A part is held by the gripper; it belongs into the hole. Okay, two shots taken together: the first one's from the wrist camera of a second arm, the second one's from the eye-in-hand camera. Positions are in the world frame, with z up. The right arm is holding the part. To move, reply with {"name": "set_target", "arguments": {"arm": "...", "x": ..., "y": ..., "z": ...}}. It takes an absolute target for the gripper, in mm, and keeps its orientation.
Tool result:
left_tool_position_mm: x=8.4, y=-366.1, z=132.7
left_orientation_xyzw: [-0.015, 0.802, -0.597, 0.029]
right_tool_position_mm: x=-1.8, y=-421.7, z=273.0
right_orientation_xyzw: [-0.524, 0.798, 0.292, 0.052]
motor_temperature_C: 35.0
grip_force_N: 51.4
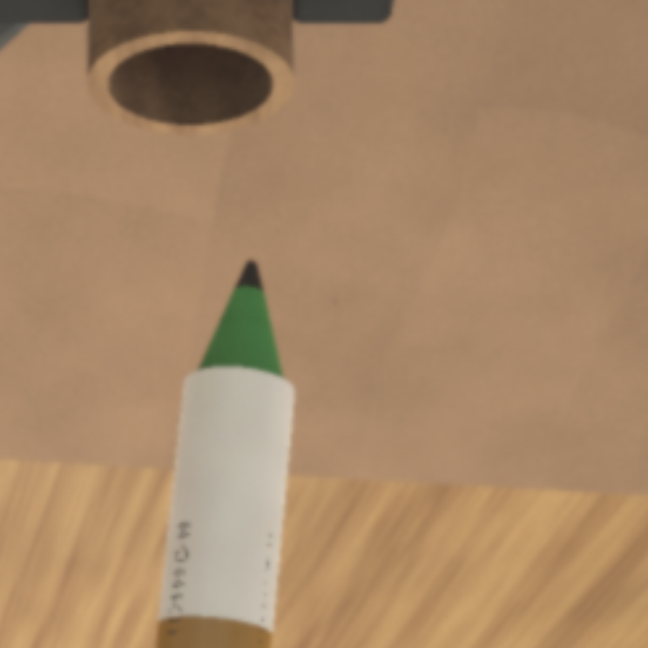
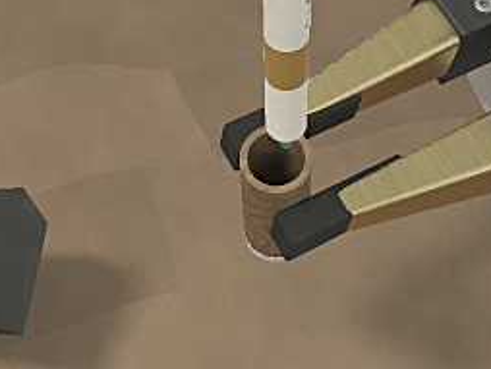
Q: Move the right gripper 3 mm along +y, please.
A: {"name": "set_target", "arguments": {"arm": "right", "x": -1.8, "y": -418.7, "z": 273.0}}
